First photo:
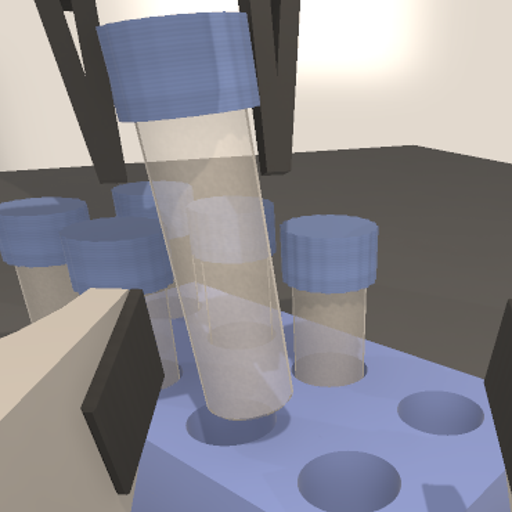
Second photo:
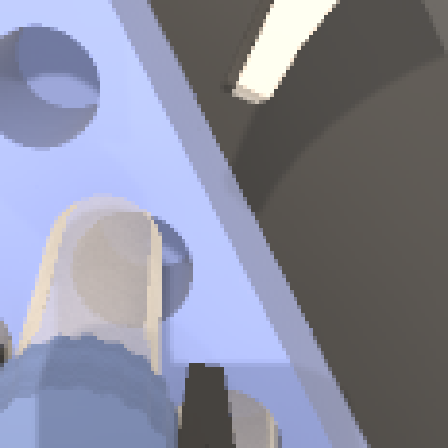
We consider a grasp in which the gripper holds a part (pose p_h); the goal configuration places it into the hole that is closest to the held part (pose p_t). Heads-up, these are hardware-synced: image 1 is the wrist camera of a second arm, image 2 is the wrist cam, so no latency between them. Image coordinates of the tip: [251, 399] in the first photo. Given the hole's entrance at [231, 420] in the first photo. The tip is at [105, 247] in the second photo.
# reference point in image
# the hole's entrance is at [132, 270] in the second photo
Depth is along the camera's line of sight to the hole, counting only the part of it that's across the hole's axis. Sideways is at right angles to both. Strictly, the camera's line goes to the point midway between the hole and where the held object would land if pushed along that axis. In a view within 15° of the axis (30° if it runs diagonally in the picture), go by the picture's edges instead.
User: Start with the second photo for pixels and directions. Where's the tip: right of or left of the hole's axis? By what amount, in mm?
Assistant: Left, 5.7 mm

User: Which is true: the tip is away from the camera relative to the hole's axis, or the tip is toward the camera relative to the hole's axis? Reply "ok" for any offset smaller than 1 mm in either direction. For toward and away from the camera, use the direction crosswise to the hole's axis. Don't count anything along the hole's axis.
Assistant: Toward

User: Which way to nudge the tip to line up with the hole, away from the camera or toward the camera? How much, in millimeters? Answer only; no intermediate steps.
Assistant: Away, 5.2 mm

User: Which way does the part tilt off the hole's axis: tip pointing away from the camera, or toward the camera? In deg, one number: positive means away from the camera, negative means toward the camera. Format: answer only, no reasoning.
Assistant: -0.3

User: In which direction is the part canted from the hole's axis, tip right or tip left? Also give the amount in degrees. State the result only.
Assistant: Left, 6.2°

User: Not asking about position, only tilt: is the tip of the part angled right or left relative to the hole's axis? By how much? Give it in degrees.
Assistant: Left, 6.2°

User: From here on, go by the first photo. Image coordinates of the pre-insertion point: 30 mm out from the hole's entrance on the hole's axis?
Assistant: [218, 298]

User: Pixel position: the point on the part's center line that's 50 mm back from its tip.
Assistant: [199, 154]

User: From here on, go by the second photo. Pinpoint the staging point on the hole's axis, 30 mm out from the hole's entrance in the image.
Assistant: [105, 340]

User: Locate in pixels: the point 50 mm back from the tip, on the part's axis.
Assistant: [82, 397]

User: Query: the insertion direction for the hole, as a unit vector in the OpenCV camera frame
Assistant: [0.08, -0.20, 0.98]

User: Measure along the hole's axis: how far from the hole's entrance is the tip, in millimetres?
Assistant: 8.6 mm

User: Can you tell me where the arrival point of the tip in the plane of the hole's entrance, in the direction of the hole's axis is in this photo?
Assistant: [113, 231]

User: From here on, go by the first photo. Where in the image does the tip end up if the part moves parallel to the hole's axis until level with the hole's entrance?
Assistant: [253, 432]

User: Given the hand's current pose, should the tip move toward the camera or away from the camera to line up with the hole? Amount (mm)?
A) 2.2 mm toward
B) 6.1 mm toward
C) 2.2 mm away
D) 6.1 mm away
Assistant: D

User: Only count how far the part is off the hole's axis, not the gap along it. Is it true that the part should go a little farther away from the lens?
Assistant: Yes
